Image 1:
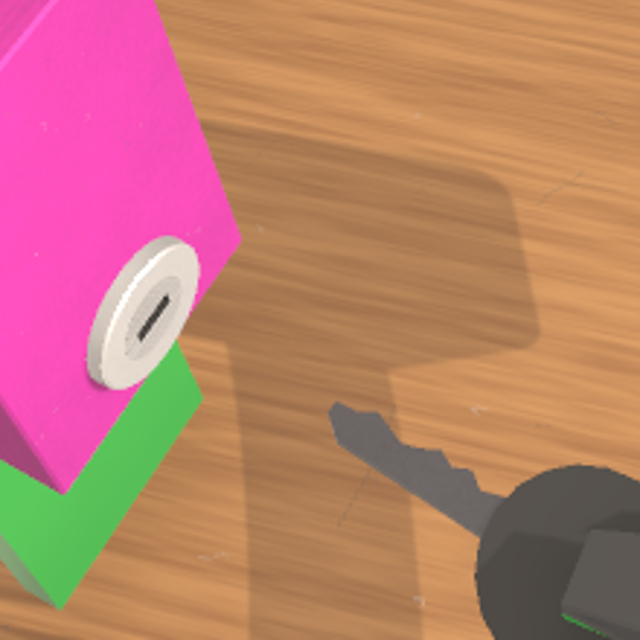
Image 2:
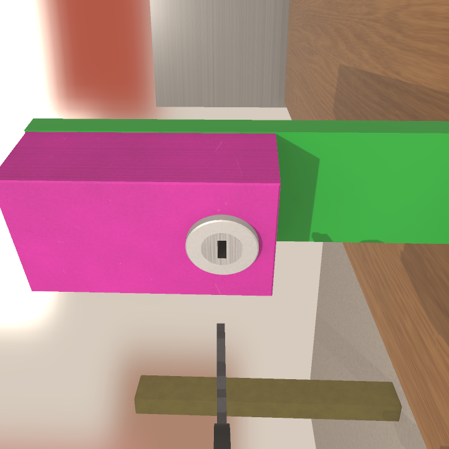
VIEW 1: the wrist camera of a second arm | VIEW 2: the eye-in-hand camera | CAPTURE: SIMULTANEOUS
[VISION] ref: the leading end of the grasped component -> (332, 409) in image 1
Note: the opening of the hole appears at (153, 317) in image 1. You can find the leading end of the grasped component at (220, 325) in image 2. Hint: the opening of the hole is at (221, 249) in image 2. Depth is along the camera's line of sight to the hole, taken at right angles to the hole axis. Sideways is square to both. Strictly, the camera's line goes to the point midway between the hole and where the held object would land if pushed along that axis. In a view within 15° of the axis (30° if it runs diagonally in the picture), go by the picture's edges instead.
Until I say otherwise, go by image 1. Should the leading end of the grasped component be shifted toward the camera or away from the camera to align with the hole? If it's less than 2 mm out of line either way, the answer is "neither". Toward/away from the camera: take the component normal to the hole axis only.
neither
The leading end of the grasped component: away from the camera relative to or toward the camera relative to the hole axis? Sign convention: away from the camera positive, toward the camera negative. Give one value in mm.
1
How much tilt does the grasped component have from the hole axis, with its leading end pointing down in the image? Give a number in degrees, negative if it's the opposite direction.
-5
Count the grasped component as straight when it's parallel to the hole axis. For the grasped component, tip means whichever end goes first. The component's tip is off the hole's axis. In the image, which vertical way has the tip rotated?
Up
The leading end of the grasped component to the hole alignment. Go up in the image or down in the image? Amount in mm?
0 mm
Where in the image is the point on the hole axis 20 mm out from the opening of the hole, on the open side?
(277, 383)
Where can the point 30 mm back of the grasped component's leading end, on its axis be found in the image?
(526, 536)
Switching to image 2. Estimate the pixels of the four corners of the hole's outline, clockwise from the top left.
(217, 240), (226, 240), (226, 258), (217, 258)
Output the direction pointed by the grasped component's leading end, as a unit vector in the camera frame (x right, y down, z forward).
[-0.01, -0.68, 0.73]
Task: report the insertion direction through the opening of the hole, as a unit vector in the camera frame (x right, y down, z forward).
[0.04, -0.62, 0.78]
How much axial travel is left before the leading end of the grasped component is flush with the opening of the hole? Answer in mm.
28 mm
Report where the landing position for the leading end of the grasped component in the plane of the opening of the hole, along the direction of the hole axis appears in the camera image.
(224, 248)
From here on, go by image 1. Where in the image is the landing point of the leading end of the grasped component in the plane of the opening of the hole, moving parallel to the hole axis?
(157, 317)
